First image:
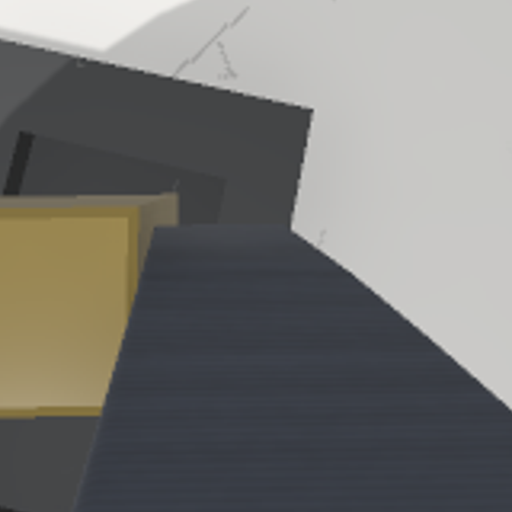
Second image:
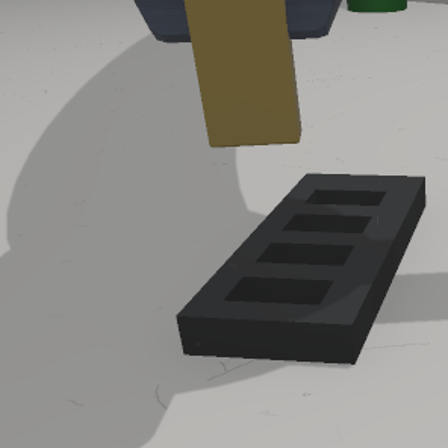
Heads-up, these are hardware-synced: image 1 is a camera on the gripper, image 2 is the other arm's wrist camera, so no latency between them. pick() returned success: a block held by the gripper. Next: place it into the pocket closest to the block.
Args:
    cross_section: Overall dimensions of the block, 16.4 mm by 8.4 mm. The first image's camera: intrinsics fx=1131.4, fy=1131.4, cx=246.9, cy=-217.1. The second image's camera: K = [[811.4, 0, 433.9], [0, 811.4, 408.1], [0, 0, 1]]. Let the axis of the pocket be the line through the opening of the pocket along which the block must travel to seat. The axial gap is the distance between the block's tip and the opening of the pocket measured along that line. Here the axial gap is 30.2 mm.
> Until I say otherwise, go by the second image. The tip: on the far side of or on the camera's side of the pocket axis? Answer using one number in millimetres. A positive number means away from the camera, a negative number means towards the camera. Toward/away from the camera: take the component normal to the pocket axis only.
1.3
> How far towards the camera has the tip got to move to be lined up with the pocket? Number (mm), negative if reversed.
1.3
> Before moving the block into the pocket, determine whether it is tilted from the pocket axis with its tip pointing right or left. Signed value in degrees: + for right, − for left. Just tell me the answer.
1
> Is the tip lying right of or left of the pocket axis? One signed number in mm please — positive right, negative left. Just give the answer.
-0.6
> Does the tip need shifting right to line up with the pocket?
Yes
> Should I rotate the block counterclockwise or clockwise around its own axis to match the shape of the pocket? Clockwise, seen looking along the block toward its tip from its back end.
Clockwise
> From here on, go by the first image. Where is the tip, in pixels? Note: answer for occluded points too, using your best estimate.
(54, 263)
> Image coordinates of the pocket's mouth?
(106, 222)
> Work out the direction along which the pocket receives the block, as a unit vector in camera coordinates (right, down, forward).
[0.02, 0.32, 0.95]
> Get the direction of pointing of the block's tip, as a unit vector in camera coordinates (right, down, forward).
[0.01, 0.32, 0.95]
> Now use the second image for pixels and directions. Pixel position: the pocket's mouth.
(279, 290)
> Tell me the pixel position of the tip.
(257, 140)
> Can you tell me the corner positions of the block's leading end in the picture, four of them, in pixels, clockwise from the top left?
(218, 137), (299, 133), (297, 143), (212, 147)
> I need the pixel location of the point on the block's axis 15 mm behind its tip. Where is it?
(244, 54)
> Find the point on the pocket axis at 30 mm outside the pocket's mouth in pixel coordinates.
(261, 142)
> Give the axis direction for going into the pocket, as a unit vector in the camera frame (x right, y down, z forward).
[0.01, 0.84, 0.54]
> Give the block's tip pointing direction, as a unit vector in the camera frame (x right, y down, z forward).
[0.03, 0.84, 0.54]
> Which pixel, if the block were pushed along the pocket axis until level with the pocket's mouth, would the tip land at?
(276, 288)
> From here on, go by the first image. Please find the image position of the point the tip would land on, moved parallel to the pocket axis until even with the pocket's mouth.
(114, 236)
